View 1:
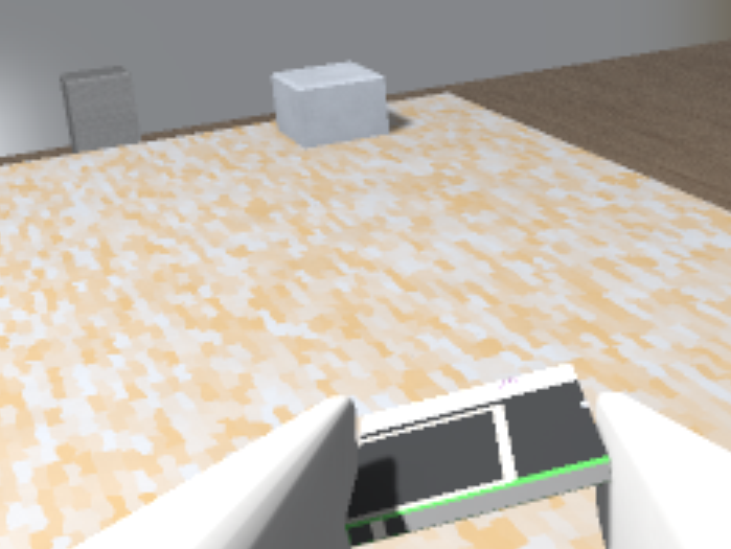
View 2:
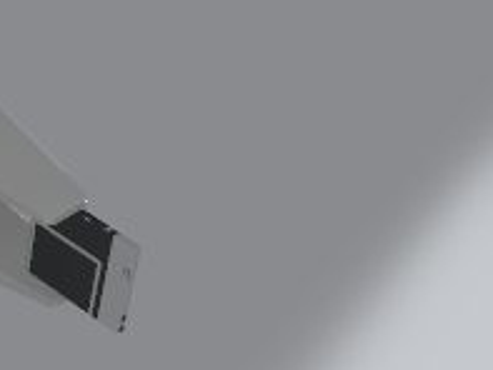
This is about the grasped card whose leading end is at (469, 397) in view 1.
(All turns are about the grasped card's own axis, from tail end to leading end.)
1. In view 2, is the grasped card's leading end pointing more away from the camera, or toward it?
toward

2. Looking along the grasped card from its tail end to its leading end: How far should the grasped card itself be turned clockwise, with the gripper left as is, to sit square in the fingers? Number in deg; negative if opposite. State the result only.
13

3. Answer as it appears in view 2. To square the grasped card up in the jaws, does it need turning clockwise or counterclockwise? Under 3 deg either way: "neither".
counterclockwise

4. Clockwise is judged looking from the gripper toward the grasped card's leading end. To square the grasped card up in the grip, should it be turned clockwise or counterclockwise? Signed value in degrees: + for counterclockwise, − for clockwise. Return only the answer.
-13
